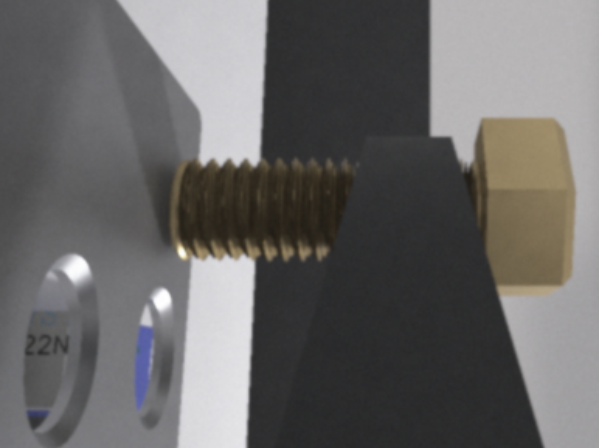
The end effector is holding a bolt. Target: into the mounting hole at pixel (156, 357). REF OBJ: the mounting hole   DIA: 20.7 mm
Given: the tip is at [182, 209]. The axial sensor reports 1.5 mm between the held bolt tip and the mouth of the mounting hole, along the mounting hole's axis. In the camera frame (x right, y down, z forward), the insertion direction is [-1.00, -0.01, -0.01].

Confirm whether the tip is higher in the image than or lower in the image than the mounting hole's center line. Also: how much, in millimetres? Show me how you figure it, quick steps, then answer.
Tip at [182, 209], mounting hole at [156, 357]
Gap along the axis ≈ 1.5 mm
Pushed straight in, it lands at [174, 209]
Its miss has a component of 148.1 px toward the top of the picture
Scale that way ≈ 5.47 px/mm
Offset = 148.1 / 5.47 = 27.1 mm
Final answer: Higher, 27.1 mm
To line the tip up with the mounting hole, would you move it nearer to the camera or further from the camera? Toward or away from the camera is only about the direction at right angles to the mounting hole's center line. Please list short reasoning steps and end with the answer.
Tip at [182, 209], mounting hole at [156, 357]
Gap along the axis ≈ 1.5 mm
Pushed straight in, it lands at [174, 209]
Its miss has a component of 10.4 px further from the camera
Scale that way ≈ 1.47 px/mm
Offset = 10.4 / 1.47 = 7.1 mm
Final answer: Nearer
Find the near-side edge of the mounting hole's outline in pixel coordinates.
[138, 362]
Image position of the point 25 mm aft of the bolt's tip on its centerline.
[312, 209]
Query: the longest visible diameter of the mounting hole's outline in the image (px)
119 px
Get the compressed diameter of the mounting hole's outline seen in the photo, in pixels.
32 px
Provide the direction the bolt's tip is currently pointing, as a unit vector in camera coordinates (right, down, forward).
[-1.00, 0.00, 0.00]
